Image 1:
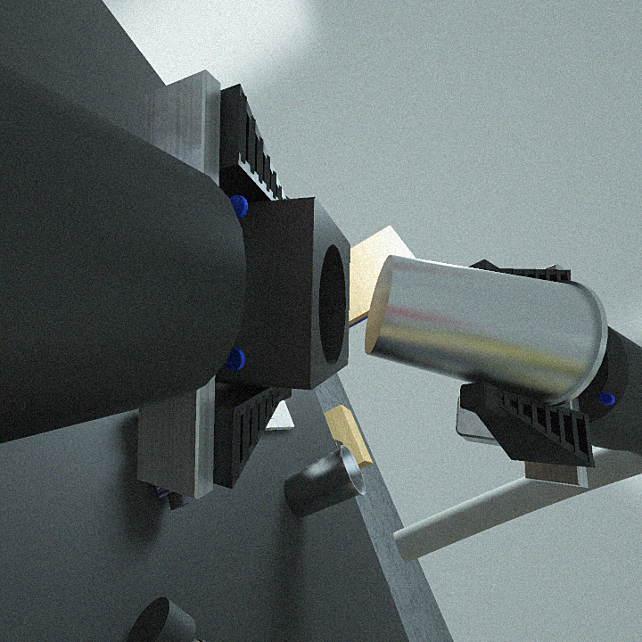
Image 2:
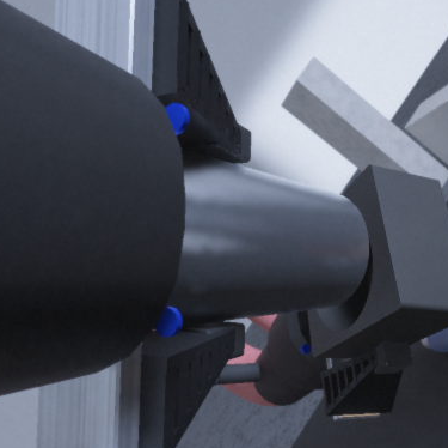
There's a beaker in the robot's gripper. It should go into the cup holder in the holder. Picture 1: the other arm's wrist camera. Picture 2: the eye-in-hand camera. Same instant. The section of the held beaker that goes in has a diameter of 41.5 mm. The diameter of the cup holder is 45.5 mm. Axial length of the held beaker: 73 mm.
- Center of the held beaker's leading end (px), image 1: [377, 304]
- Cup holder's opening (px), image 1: [334, 305]
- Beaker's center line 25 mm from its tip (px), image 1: [437, 318]
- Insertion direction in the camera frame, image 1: [-0.97, -0.02, 0.26]
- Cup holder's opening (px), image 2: [339, 273]
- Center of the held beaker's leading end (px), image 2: [322, 250]
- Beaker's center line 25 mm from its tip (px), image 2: [269, 246]
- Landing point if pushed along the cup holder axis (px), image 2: [357, 255]
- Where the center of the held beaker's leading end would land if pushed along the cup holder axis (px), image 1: [341, 304]

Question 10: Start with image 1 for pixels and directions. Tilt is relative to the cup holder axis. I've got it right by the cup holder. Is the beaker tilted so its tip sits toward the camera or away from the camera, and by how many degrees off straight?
Tip toward the camera, 15°

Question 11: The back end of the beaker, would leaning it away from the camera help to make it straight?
No

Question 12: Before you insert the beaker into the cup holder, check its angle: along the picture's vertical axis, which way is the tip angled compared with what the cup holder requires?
Up

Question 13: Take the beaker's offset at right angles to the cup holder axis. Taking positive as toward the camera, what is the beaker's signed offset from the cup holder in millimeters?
-14.1 mm

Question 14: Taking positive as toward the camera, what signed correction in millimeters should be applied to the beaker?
+14.1 mm

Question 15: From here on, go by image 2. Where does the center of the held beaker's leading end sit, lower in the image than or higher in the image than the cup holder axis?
Higher

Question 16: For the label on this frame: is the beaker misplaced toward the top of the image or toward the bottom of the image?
Top
